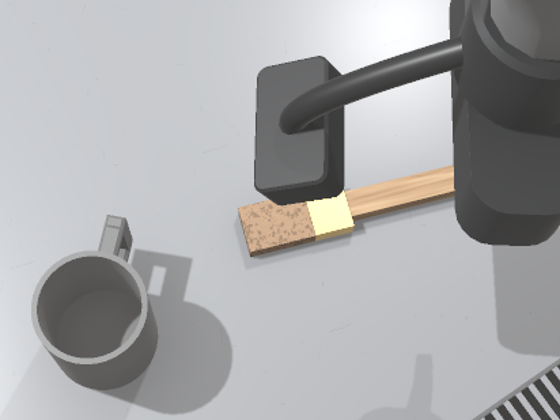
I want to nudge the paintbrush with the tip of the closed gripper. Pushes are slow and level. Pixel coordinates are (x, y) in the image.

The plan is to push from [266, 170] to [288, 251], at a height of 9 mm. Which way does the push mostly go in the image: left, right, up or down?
down

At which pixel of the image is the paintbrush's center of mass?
[342, 207]

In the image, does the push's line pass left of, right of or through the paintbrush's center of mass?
Left of it

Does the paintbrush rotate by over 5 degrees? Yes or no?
Yes
